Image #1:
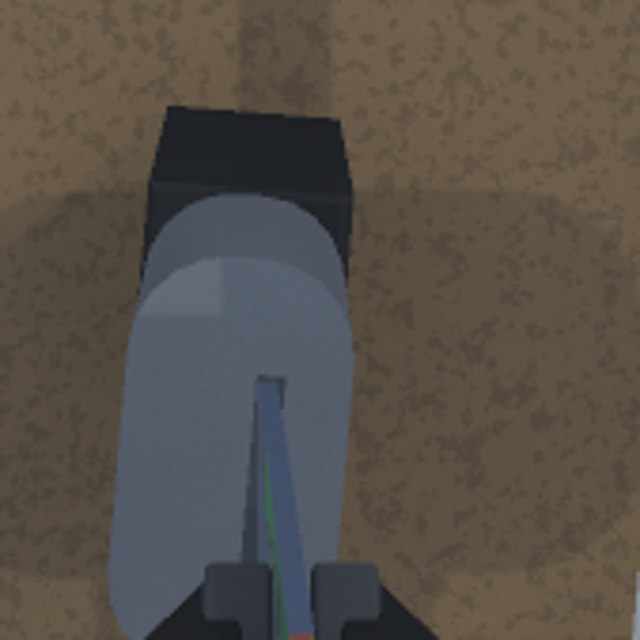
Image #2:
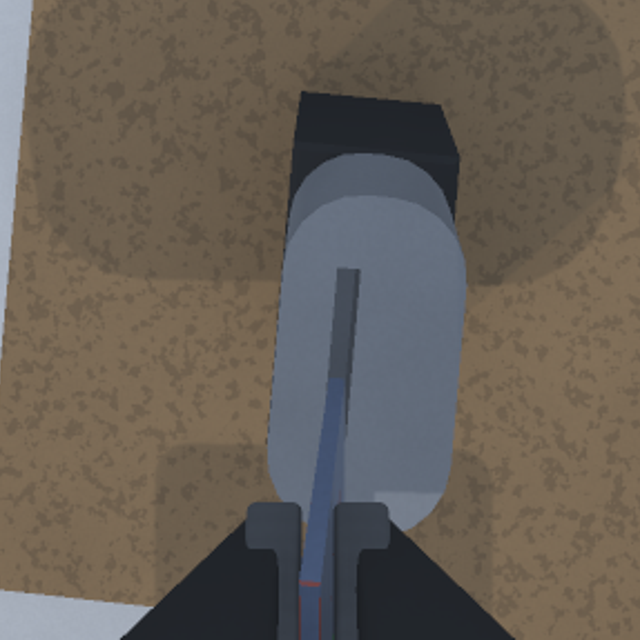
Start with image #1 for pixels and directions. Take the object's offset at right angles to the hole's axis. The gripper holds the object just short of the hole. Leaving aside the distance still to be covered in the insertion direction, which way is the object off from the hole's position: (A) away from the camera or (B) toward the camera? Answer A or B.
B
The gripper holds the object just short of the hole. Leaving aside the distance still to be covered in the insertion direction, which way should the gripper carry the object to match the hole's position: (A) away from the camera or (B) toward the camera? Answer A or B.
A
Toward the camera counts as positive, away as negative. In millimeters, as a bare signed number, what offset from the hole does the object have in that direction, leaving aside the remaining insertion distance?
7.7
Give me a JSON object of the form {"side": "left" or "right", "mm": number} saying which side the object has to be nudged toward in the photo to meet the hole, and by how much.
{"side": "left", "mm": 0.6}
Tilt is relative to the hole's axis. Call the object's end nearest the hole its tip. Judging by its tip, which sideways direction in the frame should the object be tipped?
Right
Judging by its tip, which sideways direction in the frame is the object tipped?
Left
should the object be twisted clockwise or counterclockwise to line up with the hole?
clockwise
